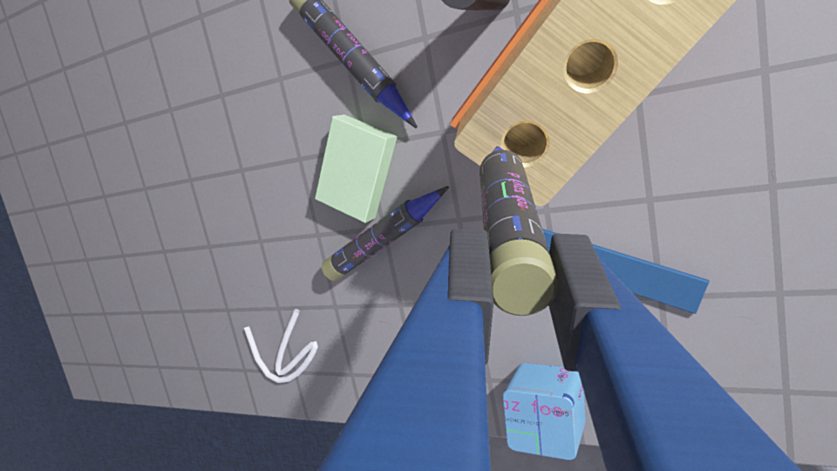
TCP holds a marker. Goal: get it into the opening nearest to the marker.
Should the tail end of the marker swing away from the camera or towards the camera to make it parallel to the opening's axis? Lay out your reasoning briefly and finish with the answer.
If it were straight, the marker would be seen about 20° from end-on
It's seen about 18° from end-on
Its tail end leans 20 - 18 = 2° towards the camera, so its leading end points away from the camera
So: Away
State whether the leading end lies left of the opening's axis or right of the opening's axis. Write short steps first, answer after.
Leading end at (497, 147), opening at (525, 144)
Gap along the axis ≈ 3.7 mm
Pushed straight in, it lands at (497, 144)
Its miss has a component of 27.5 px left
Scale that way ≈ 2.56 px/mm
Offset = 27.5 / 2.56 = 10.7 mm
So: Left
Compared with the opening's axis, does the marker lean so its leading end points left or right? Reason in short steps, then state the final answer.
Leading end at (497, 147)
50 mm back along its center line: (506, 196)
If it were straight, that would be at (494, 203)
The difference has a component of 12.1 px right
At about 3.25 px/mm, that's 12.1 / 3.25 = 3.7 mm
Its tail end leans asin(3.7 / 50) = 4° that way, so its leading end points left
So: Left
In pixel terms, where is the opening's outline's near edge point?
(525, 123)
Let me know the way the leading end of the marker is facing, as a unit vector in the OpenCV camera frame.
[0.08, -0.45, 0.89]
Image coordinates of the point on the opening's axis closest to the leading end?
(525, 147)
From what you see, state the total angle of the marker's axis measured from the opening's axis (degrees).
5°
